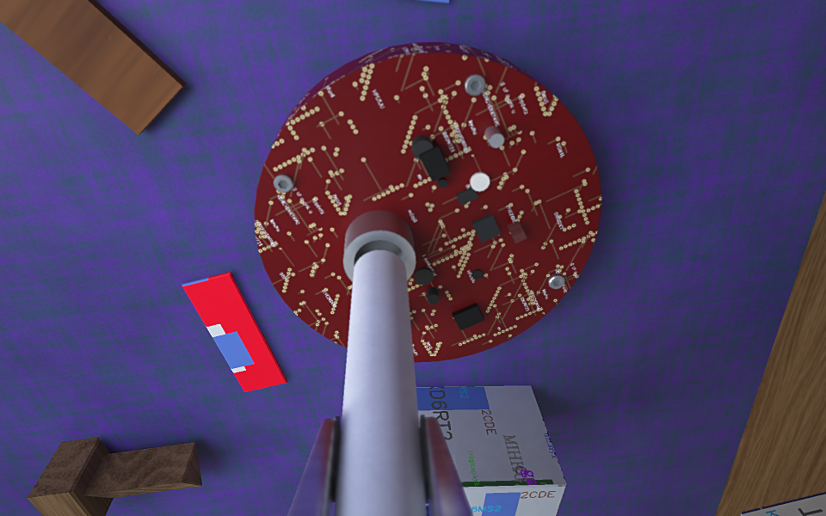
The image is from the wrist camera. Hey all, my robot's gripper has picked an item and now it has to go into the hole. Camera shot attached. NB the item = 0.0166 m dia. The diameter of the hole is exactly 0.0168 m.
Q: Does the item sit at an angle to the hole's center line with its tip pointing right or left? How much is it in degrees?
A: 1° right
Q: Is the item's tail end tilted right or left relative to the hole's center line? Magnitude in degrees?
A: 1° left
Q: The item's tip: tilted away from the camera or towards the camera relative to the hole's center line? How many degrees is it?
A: 0°
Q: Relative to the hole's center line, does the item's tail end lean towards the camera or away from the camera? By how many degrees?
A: 0°
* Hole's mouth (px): [379, 262]
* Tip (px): [380, 272]
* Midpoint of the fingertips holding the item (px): [380, 428]
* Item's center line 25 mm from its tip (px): [380, 322]
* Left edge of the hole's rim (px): [354, 263]
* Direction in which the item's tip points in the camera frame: [-0.04, -0.51, 0.86]
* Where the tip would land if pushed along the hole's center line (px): [379, 262]
